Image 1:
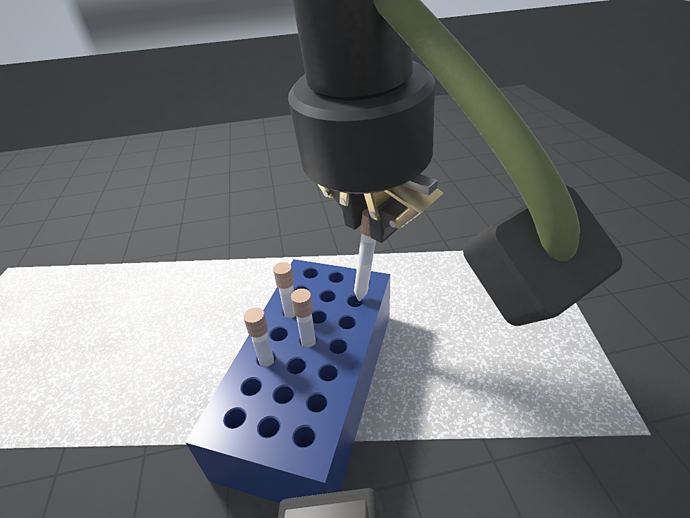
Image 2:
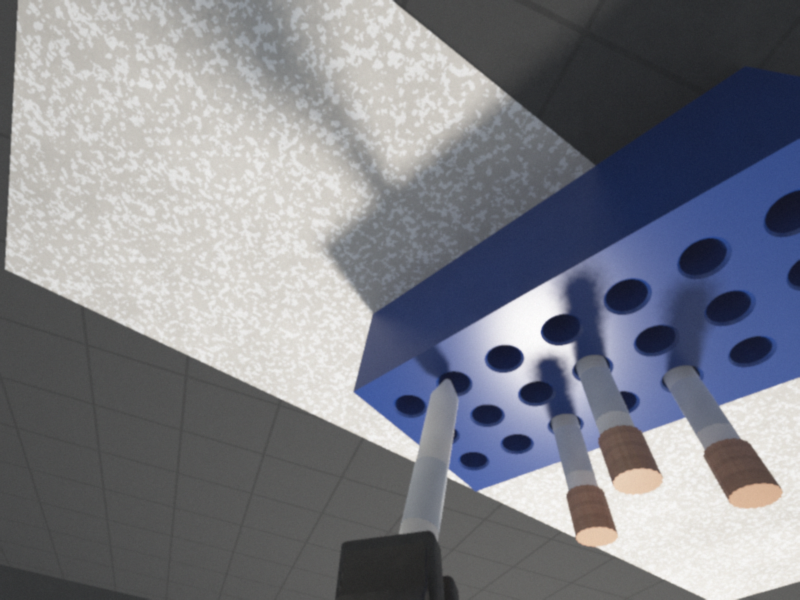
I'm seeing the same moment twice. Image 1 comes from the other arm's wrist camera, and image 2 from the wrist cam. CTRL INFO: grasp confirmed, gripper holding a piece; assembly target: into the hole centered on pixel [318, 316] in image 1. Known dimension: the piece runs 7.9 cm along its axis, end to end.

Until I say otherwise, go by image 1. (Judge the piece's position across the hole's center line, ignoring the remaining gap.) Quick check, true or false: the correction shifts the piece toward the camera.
True
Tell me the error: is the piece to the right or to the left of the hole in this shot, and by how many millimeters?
To the right, 31.9 millimeters
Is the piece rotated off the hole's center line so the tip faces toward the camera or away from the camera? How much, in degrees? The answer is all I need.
Toward, 1 degree
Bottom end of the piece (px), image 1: [359, 299]
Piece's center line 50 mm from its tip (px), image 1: [367, 248]
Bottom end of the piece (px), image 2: [447, 381]
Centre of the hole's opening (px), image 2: [536, 394]
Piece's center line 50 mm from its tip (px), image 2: [425, 501]
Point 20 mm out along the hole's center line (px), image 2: [546, 438]
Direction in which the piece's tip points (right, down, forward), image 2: [0.21, -0.53, 0.82]
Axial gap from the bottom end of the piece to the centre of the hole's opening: 0.3 mm
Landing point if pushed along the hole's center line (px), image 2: [447, 381]
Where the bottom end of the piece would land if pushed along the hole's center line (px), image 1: [359, 300]
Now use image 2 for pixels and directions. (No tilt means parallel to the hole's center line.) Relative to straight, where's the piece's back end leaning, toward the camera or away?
It's leaning toward the camera.
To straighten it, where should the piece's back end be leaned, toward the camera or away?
It should be leaned away from the camera.
